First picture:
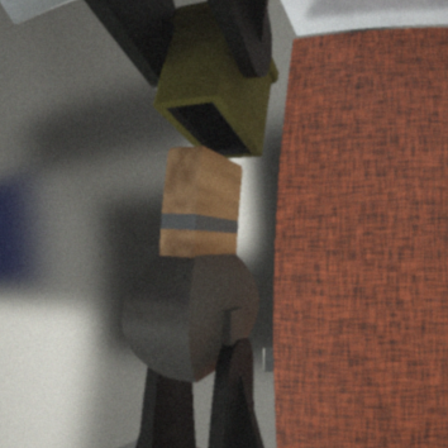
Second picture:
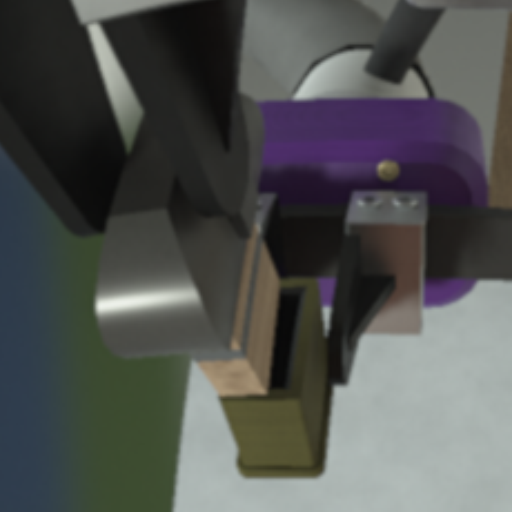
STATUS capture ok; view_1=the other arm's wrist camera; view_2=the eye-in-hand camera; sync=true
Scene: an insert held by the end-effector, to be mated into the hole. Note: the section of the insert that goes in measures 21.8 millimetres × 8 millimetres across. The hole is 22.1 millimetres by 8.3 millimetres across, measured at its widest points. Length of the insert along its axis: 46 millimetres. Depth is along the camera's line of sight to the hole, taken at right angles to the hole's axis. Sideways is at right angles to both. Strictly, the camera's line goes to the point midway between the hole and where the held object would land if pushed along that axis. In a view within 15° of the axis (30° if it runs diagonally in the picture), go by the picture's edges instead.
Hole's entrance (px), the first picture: [212, 132]
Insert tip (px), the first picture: [209, 157]
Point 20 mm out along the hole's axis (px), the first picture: [200, 224]
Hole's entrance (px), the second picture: [270, 335]
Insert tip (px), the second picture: [251, 339]
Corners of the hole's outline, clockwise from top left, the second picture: [257, 291], [301, 290], [284, 385], [237, 385]
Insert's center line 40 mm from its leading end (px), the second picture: [171, 186]
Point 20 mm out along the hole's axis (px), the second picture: [251, 252]
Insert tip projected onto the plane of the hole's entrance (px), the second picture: [255, 353]
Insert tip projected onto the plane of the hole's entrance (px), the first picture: [211, 141]
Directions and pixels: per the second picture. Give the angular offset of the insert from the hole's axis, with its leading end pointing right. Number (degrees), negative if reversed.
7
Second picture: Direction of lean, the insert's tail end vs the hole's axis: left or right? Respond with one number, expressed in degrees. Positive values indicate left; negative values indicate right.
7
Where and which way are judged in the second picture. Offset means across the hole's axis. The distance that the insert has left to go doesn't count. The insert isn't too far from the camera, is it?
No, it isn't.
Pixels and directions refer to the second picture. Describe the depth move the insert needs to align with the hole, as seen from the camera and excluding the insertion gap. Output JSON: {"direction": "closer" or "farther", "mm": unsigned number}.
{"direction": "farther", "mm": 3.2}
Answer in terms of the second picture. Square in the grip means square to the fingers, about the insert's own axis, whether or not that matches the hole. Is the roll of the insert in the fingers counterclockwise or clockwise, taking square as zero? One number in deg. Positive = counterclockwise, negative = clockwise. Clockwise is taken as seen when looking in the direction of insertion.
0
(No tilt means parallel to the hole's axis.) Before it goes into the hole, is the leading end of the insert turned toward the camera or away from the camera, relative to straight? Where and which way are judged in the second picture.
away
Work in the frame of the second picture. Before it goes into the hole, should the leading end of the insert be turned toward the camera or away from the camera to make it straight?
toward
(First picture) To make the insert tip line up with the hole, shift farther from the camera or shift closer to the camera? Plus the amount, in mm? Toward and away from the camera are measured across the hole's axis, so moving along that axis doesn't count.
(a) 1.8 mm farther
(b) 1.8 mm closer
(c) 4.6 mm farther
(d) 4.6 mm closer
d
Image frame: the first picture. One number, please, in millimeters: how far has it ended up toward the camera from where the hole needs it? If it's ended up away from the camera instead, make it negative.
-4.6 mm
